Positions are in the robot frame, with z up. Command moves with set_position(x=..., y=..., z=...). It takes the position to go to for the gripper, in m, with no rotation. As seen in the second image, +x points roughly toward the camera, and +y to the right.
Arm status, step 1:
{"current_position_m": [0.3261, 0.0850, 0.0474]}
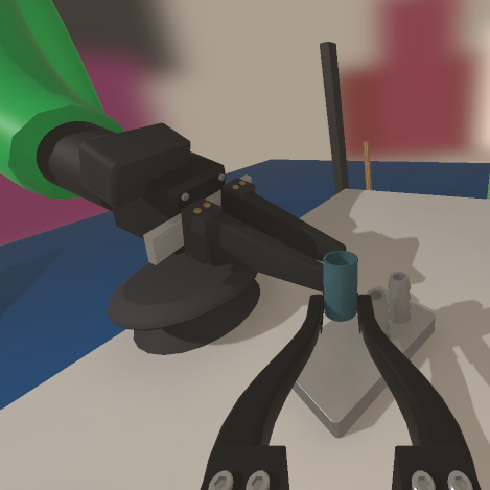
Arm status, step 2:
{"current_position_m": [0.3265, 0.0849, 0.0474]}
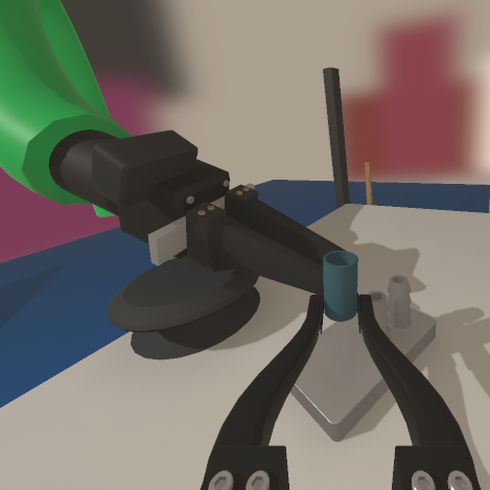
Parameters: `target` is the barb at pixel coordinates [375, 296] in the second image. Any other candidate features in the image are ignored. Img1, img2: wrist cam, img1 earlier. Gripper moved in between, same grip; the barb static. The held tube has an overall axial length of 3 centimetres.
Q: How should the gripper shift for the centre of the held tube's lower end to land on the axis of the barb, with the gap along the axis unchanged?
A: set_position(x=0.3169, y=0.1048, z=0.0474)

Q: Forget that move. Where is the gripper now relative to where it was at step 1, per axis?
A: [0.0004, -0.0001, 0.0000]
